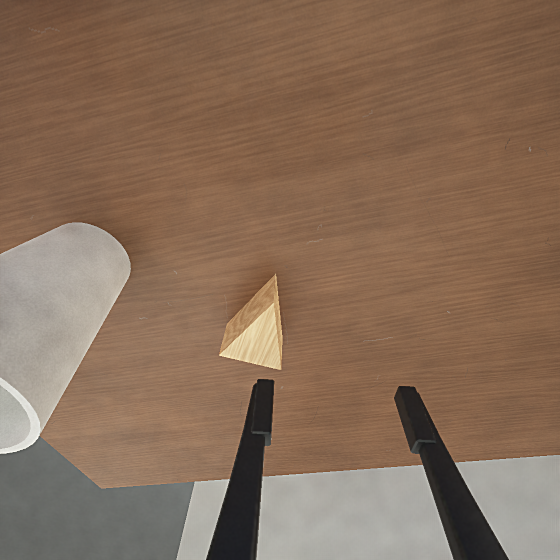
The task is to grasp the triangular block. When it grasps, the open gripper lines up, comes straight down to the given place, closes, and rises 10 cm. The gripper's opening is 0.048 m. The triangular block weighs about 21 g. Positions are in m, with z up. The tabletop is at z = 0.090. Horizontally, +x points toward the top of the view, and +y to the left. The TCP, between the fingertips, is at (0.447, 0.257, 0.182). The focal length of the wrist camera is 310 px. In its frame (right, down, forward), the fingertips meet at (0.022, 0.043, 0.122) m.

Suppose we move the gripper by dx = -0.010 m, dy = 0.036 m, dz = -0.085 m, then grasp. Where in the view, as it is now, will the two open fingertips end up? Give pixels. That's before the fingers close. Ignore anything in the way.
(224, 284) and (298, 287)

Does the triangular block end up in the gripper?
Yes
